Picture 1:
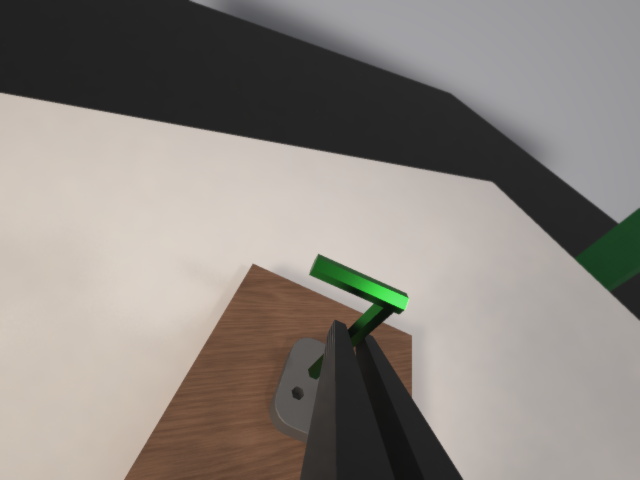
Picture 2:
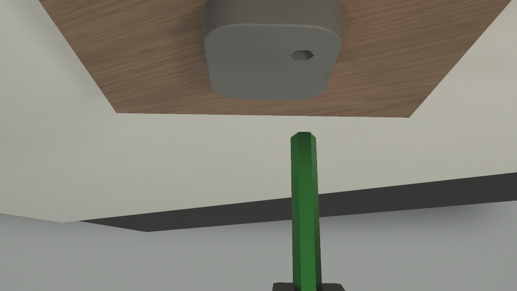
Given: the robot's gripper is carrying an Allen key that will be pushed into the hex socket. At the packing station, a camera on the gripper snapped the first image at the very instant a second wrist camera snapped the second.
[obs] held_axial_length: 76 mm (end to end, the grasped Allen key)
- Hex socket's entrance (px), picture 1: x=297, y=393
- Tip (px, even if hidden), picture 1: x=314, y=372
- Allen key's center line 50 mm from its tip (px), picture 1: x=360, y=329
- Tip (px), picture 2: x=303, y=136
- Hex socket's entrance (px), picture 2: x=301, y=55
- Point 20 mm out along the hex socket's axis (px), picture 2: x=303, y=123
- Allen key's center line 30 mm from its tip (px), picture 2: x=306, y=248
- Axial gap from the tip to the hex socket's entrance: 24 mm
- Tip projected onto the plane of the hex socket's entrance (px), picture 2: x=301, y=55
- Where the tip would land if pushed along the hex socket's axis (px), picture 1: x=297, y=393

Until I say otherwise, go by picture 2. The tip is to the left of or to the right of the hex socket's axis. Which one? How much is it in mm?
0 mm

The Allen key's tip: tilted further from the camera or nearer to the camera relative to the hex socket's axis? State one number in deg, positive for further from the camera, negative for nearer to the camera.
9

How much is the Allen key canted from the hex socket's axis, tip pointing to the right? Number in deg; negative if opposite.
-1

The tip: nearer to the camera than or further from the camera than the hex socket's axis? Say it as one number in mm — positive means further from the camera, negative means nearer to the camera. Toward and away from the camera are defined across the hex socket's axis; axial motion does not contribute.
0
